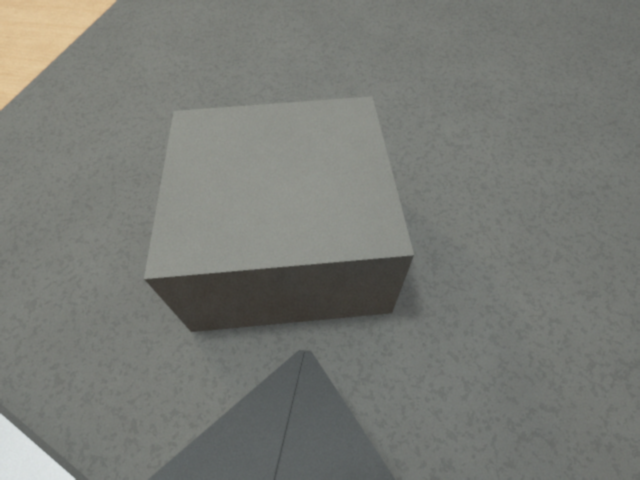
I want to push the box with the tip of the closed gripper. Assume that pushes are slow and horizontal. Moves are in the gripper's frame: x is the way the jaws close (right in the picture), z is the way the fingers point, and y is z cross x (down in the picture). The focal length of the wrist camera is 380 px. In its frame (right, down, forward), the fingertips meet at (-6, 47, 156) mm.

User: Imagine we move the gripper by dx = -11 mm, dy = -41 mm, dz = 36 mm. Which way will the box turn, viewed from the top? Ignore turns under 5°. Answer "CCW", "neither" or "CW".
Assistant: neither

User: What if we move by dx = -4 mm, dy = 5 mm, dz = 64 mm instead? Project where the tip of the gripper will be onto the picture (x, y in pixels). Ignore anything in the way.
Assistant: (305, 312)

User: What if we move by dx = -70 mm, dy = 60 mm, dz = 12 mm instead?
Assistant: (158, 458)
